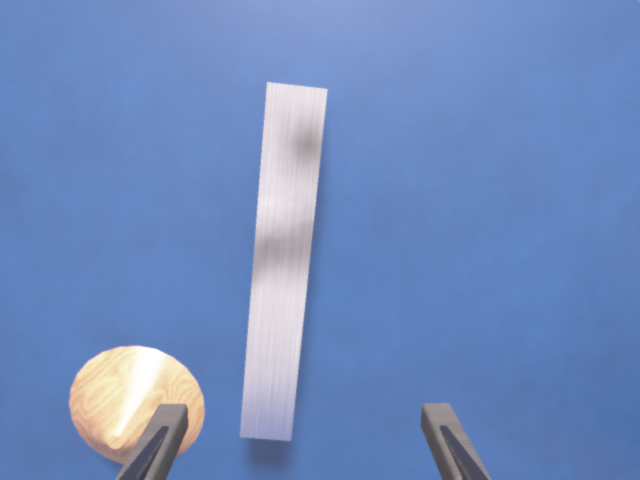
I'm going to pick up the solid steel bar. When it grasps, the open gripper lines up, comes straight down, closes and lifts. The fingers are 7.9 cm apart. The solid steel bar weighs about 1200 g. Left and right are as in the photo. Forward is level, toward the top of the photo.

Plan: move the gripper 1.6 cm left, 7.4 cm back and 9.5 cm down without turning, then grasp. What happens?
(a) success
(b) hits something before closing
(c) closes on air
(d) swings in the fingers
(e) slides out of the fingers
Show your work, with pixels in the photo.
Open fingertips: [213, 432] and [347, 431]
Their height above the table: 1.0 cm
Way in: clear.
Between the pads: nothing. They close 0.6 cm to the side of it.
Answer: c

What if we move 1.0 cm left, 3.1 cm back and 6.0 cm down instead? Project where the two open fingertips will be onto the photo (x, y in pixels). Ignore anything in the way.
[205, 399] and [367, 399]

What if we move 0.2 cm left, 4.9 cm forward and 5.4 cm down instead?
[210, 240] and [391, 242]

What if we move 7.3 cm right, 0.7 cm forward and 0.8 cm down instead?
[399, 382] and [616, 383]

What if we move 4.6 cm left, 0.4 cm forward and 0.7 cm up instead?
[35, 420] and [285, 419]

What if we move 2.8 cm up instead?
[161, 476] and [445, 475]

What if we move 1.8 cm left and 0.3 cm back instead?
[135, 423] and [368, 423]

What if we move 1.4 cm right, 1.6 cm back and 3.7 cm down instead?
[246, 395] and [428, 395]

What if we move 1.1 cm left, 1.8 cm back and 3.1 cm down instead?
[184, 409] and [374, 409]
